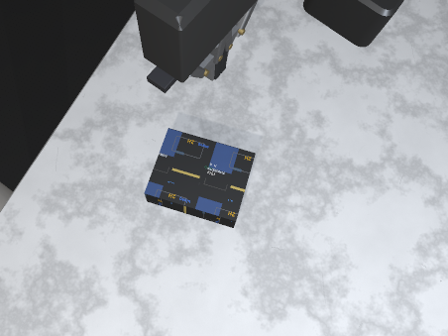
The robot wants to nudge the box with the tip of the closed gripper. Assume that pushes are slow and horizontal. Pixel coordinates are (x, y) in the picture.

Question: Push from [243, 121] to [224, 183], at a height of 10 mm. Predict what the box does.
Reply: It slides, and turns clockwise by about 40° (seen from above).
